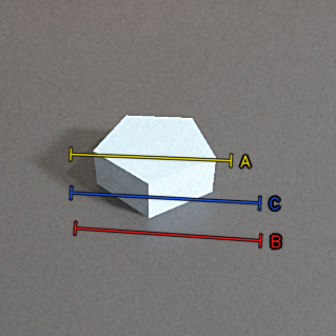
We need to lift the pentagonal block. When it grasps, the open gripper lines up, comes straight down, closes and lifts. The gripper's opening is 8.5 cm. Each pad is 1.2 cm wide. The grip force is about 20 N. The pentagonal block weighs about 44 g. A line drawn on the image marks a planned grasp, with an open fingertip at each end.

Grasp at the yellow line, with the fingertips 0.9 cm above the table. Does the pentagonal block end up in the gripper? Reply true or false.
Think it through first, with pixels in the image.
Open fingertips: (70, 154) and (231, 160)
Way in: clear.
The fingers overlap it by 1.2 cm from their tips.
Width at the pads: 5.4 cm
Once gripped, the pads press on it about 20° from head-on.
Weight: about 44 g
Center of mass: (154, 159), 0.3 cm horizontally from the middle of where it's gripped
The pads can hold that.
Answer: true
